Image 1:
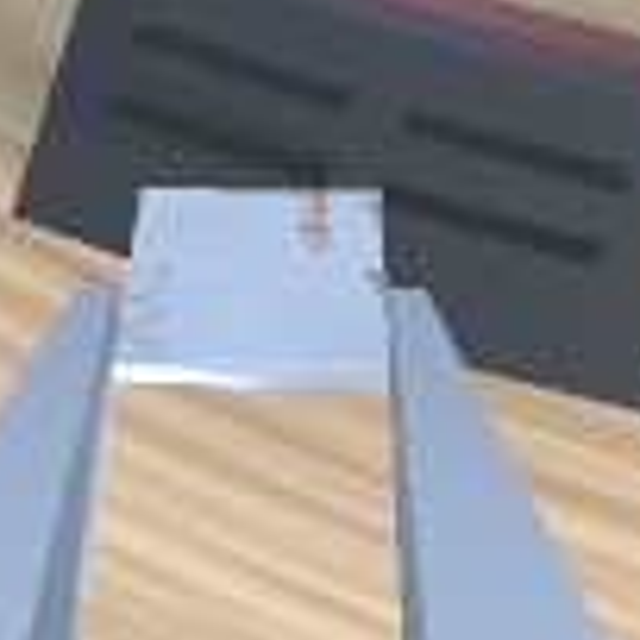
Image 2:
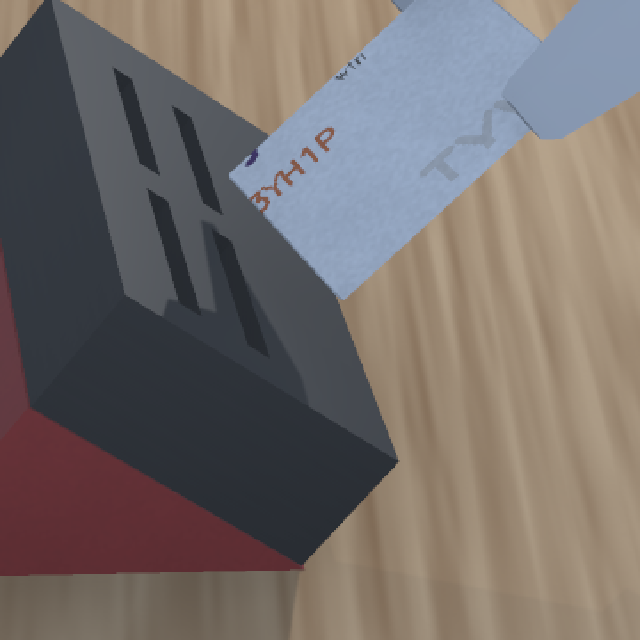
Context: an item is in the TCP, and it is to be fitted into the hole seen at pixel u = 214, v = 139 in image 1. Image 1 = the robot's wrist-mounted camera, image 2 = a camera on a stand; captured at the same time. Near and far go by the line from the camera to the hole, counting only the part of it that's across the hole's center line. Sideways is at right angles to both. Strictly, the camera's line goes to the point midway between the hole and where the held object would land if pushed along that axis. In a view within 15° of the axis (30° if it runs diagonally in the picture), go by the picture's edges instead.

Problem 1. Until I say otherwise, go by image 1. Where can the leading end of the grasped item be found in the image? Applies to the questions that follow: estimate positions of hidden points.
[260, 198]

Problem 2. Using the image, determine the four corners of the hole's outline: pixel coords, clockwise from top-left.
[108, 88], [331, 164], [322, 188], [100, 112]

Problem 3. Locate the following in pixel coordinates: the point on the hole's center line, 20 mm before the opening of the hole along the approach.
[179, 189]

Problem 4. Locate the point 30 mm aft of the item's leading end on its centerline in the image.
[251, 364]

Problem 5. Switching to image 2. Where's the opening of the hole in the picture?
[239, 291]

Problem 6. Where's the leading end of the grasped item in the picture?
[283, 236]

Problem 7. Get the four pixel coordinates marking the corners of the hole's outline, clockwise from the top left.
[210, 228], [231, 241], [270, 358], [247, 345]

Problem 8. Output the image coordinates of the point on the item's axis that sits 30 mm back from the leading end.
[501, 34]

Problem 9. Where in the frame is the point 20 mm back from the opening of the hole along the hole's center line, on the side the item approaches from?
[365, 145]

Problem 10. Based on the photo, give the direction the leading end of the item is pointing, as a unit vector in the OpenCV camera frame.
[-0.71, 0.67, 0.21]

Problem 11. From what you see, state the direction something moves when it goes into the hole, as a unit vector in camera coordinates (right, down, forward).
[-0.56, 0.70, 0.44]

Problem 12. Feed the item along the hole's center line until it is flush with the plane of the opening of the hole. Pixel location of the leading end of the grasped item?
[251, 273]

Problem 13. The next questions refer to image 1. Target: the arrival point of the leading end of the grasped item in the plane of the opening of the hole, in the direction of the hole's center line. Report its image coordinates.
[267, 185]

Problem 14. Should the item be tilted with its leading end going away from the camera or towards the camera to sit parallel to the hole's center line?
away

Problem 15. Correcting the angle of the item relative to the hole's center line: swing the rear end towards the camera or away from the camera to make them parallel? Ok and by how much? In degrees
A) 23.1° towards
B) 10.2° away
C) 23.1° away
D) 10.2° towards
D

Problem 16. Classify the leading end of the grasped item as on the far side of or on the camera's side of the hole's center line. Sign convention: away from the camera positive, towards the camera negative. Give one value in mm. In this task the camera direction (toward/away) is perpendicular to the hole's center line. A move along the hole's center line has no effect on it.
2

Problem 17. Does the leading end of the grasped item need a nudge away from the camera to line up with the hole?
no

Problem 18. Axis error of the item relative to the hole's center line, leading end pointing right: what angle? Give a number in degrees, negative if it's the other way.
-12.6

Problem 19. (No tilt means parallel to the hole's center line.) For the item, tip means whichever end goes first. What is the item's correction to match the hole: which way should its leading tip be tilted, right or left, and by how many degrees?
Right, 12.6 degrees

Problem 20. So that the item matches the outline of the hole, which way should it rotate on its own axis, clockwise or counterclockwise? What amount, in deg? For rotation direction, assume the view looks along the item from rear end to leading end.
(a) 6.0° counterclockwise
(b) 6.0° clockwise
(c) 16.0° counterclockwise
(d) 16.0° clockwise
d

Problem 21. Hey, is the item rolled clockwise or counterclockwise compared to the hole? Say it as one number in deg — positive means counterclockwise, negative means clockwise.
16.0

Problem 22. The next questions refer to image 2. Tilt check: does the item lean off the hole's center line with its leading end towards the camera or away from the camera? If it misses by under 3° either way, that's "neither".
towards

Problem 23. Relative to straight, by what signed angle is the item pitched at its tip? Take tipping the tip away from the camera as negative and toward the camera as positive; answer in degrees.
+14.8°

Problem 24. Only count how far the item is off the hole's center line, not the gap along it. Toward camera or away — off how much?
7 mm away from the camera.

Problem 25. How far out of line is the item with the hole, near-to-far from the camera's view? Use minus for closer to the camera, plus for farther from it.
+7 mm
